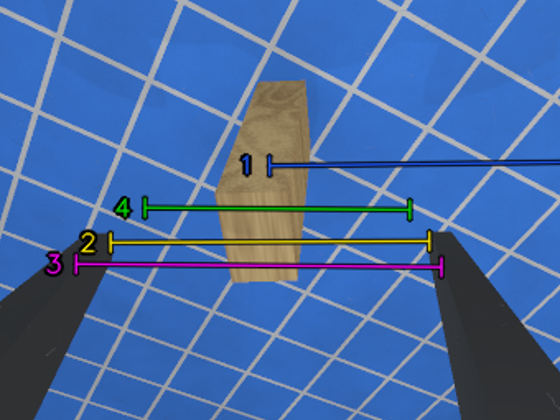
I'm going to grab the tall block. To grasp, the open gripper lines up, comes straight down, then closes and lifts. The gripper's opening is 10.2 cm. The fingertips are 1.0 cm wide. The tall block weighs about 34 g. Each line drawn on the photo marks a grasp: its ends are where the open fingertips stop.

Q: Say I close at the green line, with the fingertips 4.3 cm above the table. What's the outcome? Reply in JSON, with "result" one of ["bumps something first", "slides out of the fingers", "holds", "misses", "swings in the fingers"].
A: {"result": "holds"}
